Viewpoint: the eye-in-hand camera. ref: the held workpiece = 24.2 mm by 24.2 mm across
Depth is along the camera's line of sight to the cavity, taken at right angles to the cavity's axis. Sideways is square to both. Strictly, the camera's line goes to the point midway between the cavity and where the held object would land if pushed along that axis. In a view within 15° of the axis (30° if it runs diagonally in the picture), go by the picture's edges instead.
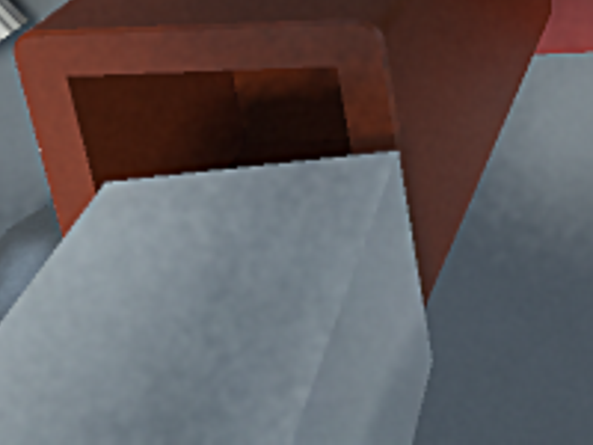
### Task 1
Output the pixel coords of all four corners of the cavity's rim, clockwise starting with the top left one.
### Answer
(66, 76), (337, 66), (375, 287), (122, 297)
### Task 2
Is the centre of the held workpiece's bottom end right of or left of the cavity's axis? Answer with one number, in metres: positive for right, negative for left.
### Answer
+0.0087
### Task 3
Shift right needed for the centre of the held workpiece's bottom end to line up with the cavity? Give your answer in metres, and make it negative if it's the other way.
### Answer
-0.0087
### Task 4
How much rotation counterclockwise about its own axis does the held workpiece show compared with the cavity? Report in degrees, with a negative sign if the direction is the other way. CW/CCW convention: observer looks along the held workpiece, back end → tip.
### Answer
-1
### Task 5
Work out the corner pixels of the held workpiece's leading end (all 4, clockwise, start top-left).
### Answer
(114, 182), (394, 152), (428, 353), (169, 388)
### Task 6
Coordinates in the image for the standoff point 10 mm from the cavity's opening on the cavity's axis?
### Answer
(161, 267)
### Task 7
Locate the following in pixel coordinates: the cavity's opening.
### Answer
(226, 185)
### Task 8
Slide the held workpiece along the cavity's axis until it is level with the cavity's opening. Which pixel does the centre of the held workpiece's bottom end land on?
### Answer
(310, 224)
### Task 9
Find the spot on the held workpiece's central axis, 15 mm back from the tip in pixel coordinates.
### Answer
(207, 430)
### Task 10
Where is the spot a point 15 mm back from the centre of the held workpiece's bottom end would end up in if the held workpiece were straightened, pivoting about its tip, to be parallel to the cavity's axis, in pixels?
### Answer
(181, 427)
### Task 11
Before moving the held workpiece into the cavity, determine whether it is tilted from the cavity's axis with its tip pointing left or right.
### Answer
Left
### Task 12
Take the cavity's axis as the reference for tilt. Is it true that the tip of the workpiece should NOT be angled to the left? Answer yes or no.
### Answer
yes
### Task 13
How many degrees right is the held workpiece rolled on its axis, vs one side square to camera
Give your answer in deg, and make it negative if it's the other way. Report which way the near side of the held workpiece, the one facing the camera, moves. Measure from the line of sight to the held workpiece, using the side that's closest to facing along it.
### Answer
-28
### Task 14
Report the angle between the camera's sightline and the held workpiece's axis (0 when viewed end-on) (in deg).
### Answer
47 deg
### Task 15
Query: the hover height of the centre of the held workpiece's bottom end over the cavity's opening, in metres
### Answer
0.0059 m
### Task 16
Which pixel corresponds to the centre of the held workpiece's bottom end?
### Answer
(279, 272)
